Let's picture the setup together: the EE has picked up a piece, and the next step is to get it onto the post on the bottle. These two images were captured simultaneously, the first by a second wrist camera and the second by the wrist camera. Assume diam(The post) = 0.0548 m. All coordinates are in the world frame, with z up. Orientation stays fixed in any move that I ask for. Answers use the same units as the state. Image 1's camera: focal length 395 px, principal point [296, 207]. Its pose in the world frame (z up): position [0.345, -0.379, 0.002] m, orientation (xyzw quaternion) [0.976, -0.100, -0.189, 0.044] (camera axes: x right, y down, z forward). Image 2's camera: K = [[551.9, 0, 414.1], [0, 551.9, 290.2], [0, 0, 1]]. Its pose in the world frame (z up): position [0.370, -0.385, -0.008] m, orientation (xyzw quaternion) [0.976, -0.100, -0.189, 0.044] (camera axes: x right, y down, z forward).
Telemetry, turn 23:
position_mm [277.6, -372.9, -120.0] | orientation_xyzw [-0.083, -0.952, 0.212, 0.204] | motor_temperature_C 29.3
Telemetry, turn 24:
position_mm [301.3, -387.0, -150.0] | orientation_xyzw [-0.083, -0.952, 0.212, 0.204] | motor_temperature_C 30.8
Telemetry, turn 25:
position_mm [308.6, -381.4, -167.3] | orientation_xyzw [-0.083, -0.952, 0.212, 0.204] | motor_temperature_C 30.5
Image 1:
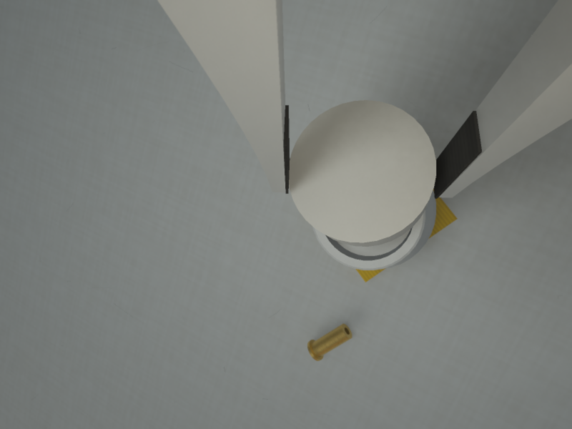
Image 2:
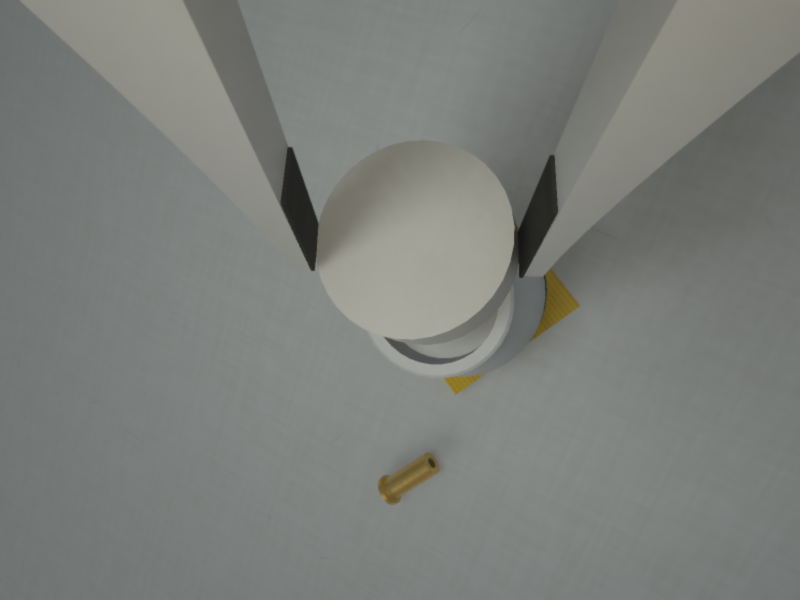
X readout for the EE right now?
308.6 mm

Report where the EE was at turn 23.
[277.6, -372.9, -120.0]
